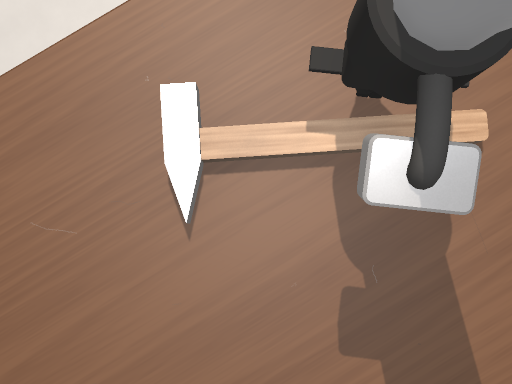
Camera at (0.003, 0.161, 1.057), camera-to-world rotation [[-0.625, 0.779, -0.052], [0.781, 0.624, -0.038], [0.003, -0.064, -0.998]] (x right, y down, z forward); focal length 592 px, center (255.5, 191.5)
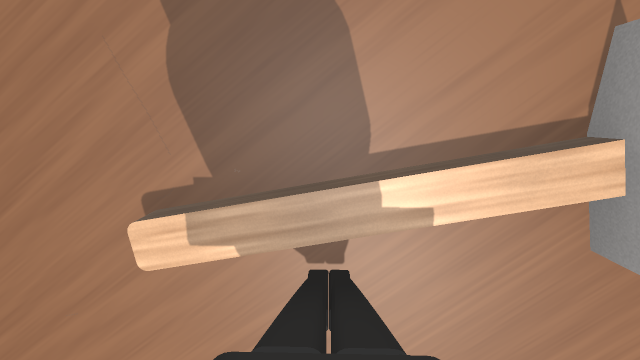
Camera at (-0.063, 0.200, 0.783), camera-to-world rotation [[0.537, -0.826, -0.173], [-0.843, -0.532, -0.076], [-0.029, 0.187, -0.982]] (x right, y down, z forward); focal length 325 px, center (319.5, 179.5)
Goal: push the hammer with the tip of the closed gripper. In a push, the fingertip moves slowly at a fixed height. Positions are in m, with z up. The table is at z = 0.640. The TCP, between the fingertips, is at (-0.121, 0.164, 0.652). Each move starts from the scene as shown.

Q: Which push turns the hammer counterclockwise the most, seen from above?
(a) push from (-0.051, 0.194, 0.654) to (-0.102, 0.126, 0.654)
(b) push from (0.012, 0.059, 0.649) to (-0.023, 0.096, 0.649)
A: (a)

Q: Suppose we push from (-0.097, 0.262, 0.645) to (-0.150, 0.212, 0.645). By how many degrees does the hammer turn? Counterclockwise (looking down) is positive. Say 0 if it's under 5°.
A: 12

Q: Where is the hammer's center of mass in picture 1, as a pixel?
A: (202, 140)

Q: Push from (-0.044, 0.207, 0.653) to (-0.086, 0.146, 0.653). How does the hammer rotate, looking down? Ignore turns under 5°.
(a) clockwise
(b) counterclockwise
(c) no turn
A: b

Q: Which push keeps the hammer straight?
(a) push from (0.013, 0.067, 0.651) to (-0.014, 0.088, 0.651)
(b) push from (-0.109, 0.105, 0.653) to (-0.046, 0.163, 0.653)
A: (a)

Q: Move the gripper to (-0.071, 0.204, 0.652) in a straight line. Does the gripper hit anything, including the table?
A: Yes.

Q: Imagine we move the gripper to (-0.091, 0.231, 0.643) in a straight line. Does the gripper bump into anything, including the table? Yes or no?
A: Yes

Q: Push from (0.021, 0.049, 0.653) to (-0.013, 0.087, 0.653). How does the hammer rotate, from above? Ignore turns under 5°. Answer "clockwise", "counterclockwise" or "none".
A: none

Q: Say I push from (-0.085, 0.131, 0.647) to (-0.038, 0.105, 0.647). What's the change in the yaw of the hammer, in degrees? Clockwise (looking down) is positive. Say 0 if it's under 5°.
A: 11

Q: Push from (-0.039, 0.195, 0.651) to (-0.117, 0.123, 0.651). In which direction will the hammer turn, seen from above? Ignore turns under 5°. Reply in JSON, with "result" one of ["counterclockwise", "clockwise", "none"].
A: {"result": "counterclockwise"}
